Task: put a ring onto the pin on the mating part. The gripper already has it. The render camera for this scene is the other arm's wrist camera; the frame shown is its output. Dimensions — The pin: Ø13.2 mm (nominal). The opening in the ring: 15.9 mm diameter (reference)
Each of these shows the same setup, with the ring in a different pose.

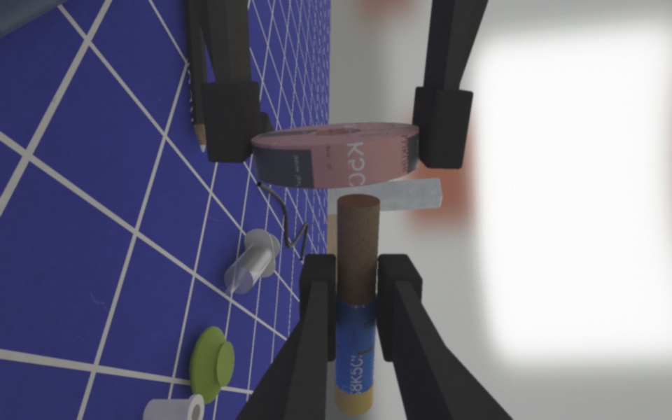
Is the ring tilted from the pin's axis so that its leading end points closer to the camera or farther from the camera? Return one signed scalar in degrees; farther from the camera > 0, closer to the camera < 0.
-2
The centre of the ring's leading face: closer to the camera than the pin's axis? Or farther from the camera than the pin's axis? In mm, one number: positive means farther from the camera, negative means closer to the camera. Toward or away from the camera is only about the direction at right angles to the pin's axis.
5
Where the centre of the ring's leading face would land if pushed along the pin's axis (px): (336, 194)

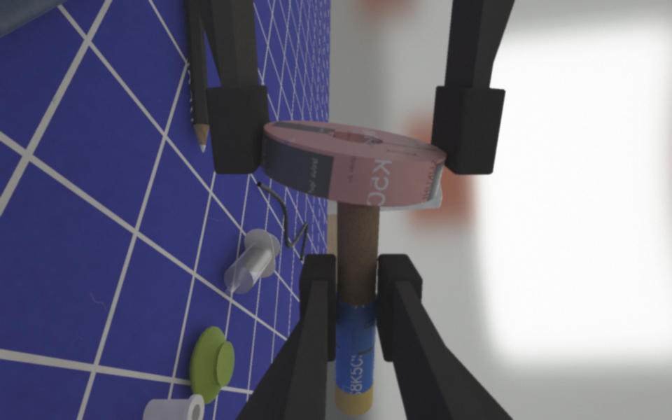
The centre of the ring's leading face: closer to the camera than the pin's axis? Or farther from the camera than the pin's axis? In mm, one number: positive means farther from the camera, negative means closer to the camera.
-4
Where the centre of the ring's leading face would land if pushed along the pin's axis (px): (348, 204)

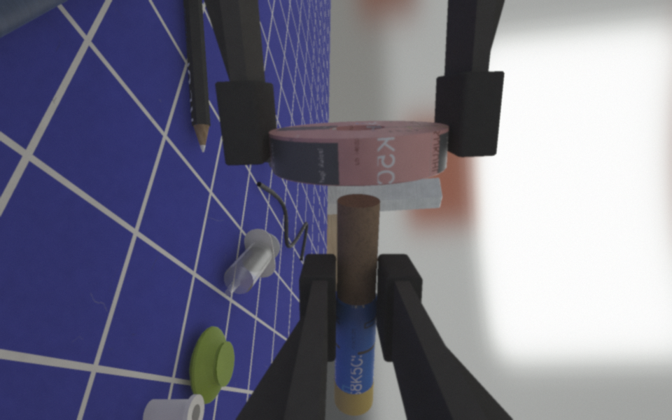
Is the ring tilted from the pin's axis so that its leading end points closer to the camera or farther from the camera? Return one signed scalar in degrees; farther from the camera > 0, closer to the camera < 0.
-3
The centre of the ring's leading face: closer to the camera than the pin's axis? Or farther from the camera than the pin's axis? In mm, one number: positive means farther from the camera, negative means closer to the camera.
-1
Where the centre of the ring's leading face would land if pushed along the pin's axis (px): (357, 201)

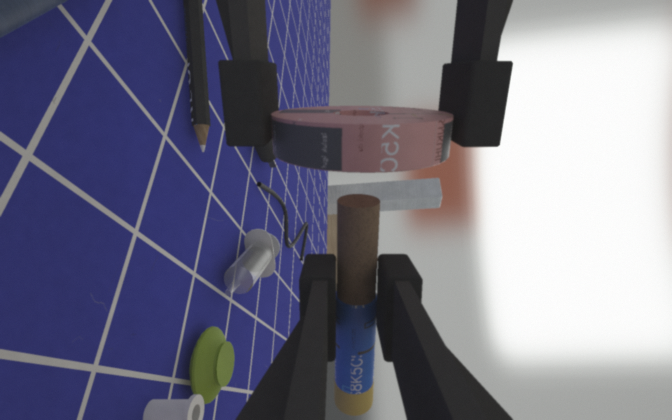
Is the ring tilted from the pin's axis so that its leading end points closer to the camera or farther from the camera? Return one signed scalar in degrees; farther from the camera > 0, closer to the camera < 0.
0
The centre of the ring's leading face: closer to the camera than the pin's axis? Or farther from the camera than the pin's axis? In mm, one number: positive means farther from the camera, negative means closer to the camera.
0
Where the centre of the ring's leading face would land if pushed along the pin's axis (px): (358, 200)

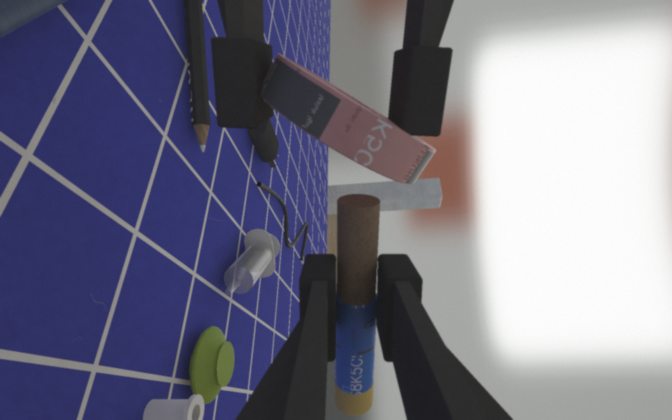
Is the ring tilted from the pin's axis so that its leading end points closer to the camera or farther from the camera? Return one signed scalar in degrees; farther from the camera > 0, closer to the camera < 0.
-2
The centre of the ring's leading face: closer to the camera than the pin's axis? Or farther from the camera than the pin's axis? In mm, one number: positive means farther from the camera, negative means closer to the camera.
-1
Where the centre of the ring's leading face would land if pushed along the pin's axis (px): (339, 201)

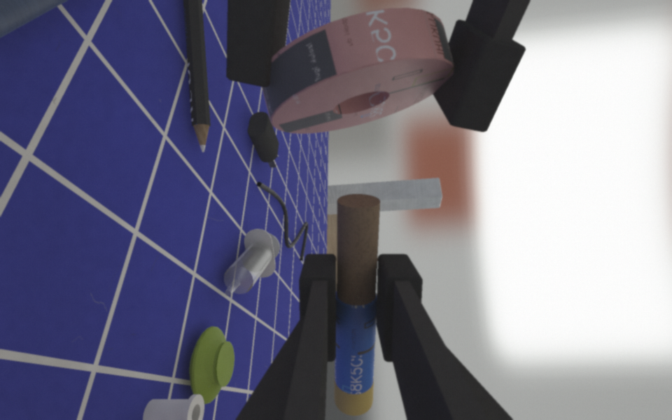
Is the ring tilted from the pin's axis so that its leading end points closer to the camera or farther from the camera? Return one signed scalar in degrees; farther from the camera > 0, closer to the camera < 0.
-20
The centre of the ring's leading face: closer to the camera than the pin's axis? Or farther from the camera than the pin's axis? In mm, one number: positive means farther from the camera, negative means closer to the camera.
-3
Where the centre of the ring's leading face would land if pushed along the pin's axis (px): (358, 203)

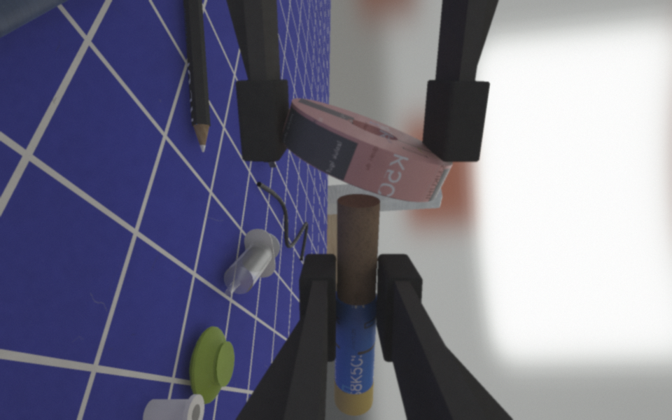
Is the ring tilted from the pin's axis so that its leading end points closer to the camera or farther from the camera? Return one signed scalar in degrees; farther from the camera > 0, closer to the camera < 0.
1
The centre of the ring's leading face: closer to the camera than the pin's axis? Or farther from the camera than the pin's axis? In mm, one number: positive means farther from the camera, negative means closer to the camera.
4
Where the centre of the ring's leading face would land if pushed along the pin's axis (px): (358, 196)

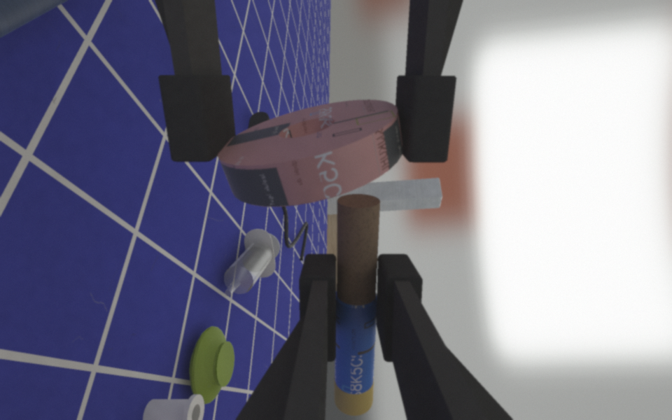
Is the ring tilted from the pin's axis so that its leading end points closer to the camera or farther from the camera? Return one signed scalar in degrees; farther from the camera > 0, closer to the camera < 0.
8
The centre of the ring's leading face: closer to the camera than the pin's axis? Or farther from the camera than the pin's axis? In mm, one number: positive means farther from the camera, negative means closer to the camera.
-2
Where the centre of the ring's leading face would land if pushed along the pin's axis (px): (317, 202)
